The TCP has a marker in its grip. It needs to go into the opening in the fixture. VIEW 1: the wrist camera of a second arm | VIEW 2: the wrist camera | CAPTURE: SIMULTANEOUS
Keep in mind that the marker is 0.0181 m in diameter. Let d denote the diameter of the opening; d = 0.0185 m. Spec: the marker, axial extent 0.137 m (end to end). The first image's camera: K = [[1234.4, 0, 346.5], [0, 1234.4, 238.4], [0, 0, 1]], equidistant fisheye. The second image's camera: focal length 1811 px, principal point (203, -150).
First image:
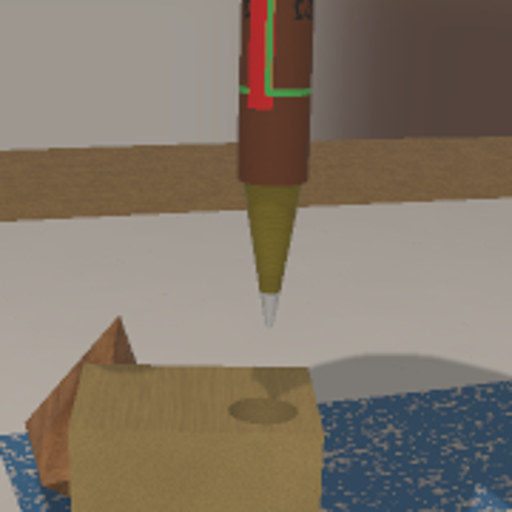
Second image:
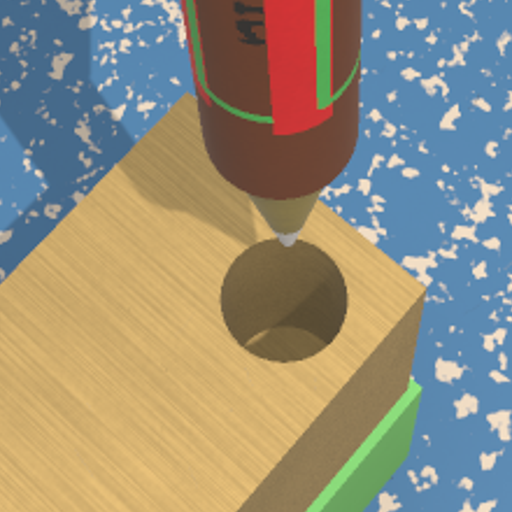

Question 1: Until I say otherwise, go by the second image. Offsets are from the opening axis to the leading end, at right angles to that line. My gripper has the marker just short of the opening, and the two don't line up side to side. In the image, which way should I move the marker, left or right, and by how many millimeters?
Left, 1 mm

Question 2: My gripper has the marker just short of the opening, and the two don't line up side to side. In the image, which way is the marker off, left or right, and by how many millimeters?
Right, 1 mm
